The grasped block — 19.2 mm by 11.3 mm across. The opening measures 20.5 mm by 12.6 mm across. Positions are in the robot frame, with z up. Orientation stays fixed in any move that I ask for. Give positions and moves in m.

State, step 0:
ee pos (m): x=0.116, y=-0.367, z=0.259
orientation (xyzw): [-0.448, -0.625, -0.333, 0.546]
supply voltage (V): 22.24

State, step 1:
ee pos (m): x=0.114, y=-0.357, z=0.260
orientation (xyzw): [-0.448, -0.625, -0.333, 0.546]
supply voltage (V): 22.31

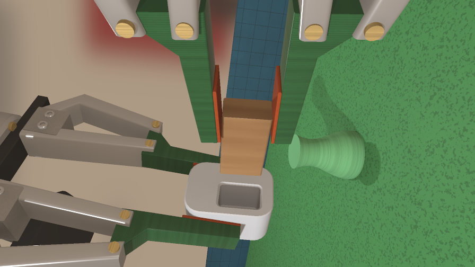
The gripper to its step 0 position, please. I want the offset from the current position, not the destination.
x=0.002, y=-0.010, z=-0.001
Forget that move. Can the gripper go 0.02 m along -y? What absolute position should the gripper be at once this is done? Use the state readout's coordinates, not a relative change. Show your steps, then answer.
Now at x=0.114, y=-0.357, z=0.260
Move by x=0.000, y=-0.020, z=0.000
x: 0.114 + 0.000 = 0.114
y: -0.357 - 0.020 = -0.377
z: 0.260 + 0.000 = 0.260
=> x=0.114, y=-0.377, z=0.260
